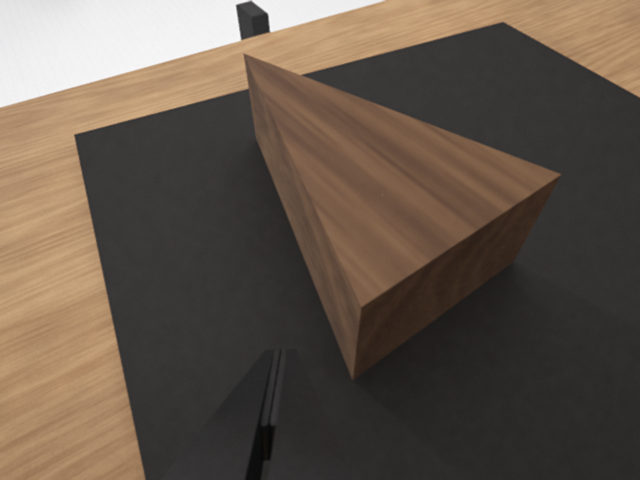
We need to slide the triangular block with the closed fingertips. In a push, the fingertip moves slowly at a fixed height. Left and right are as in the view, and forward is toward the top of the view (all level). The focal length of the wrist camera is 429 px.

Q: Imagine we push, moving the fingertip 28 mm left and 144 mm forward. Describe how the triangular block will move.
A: It slides along with almost no turn.

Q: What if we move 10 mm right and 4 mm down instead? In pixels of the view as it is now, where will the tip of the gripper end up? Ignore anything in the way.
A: (322, 368)

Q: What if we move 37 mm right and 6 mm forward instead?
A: (423, 340)

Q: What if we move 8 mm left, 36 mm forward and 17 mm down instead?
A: (269, 283)

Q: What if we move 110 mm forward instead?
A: (296, 116)

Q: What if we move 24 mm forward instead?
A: (286, 283)
